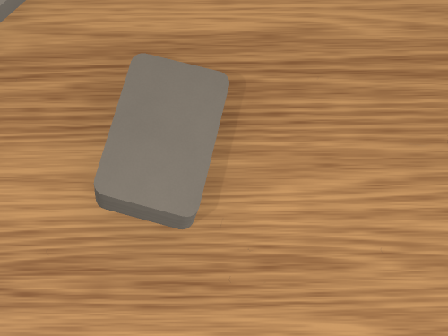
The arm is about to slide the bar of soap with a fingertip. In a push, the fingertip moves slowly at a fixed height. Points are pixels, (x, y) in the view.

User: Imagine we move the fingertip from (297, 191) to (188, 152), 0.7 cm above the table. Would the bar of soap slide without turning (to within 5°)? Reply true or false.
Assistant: true
